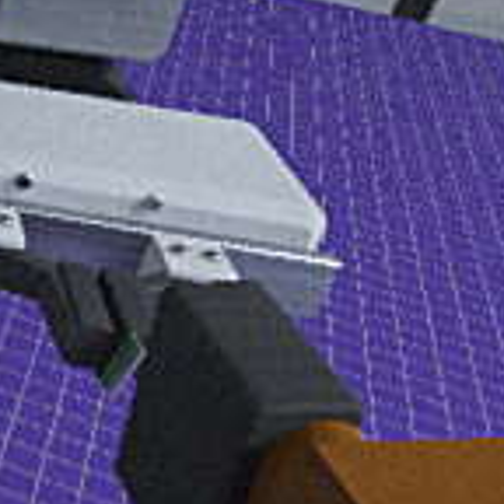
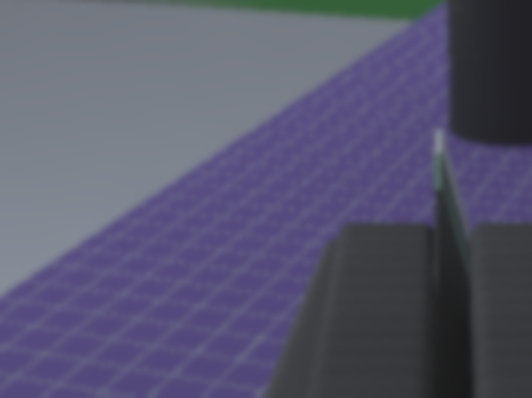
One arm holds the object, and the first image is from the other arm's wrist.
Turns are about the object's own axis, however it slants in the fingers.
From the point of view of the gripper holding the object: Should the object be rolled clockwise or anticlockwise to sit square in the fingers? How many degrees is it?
15° clockwise
